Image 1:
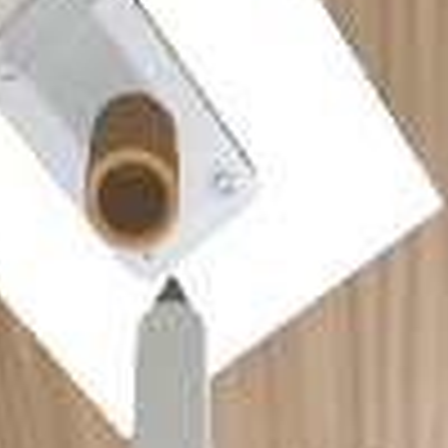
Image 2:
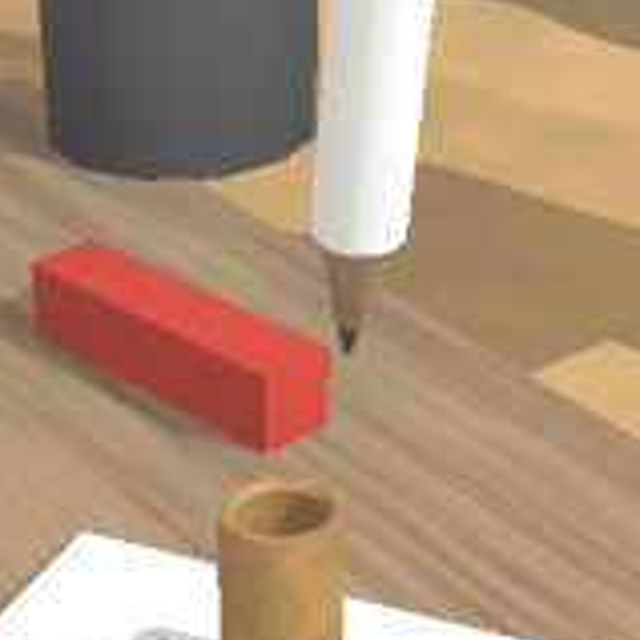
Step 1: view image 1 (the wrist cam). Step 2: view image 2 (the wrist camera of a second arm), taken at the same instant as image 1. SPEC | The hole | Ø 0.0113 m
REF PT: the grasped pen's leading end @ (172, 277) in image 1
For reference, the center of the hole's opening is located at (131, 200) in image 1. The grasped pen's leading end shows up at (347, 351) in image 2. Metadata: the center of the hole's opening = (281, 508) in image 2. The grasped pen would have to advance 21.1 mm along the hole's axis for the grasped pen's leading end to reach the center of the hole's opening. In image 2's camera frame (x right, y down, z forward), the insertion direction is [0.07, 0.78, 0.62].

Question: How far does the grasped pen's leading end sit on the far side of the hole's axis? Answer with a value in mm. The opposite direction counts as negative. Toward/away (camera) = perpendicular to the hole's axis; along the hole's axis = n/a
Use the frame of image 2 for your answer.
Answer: -0.9
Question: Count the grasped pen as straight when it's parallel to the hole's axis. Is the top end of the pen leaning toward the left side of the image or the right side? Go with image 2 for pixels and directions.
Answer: Right side
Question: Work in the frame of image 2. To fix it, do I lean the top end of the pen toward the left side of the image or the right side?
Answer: Left side
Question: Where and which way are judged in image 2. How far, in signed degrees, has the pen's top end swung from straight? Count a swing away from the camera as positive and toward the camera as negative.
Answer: -8°
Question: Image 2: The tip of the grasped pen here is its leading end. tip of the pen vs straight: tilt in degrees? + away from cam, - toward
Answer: +8°
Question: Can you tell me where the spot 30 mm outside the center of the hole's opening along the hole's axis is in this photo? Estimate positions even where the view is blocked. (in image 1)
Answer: (128, 271)
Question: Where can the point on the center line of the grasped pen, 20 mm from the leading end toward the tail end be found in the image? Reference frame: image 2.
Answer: (362, 193)
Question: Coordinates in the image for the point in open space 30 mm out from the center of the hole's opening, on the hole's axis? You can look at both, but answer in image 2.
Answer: (280, 275)
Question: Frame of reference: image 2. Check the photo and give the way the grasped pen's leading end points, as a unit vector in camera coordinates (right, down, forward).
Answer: [0.02, 0.69, 0.72]
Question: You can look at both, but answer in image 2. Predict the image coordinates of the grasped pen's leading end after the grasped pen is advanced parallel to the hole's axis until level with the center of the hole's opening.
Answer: (344, 511)
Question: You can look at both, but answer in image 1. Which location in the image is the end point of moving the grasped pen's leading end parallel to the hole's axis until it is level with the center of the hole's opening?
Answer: (170, 228)
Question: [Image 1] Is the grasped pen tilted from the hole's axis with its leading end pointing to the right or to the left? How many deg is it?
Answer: 0°
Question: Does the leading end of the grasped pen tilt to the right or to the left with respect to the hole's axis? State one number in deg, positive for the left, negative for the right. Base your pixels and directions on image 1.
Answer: 0
